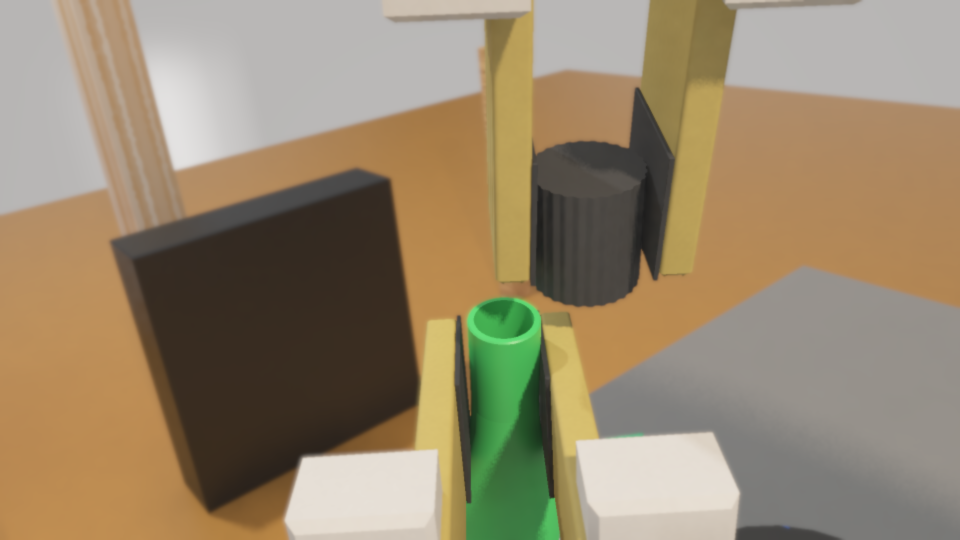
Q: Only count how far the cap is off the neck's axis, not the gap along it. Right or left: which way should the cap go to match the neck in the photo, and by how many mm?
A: Left, 12 mm

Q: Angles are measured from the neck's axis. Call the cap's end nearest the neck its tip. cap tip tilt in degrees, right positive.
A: 1.9

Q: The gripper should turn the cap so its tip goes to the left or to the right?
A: So the tip goes to the left.

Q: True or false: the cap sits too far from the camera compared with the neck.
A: True

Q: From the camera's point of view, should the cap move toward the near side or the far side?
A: Toward the near side.

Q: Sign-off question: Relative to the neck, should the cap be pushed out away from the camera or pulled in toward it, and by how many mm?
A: In toward the camera, 9 mm
